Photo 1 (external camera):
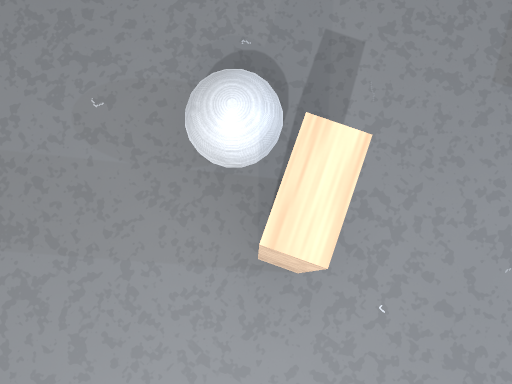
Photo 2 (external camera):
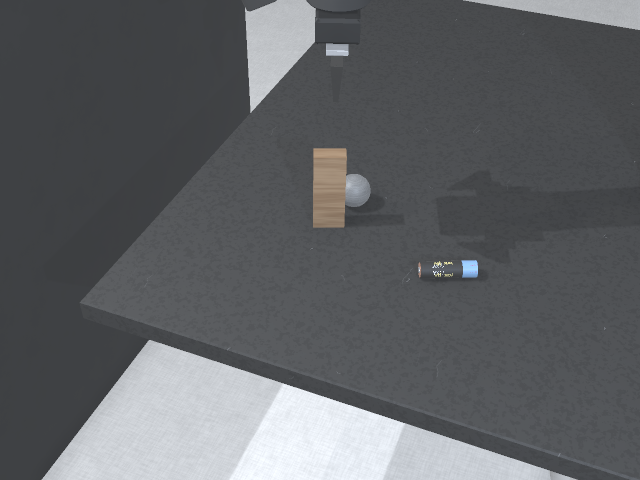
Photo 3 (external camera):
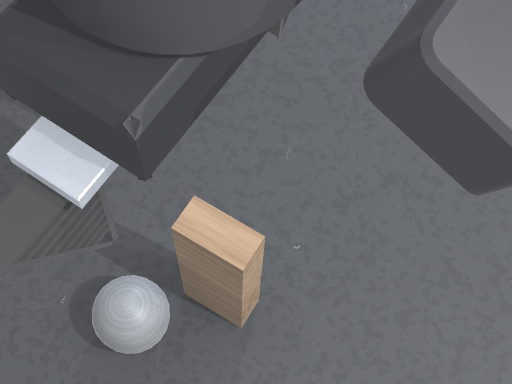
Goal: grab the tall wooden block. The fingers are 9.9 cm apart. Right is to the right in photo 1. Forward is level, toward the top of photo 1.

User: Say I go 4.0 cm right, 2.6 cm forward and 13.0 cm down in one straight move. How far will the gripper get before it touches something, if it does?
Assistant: All the way
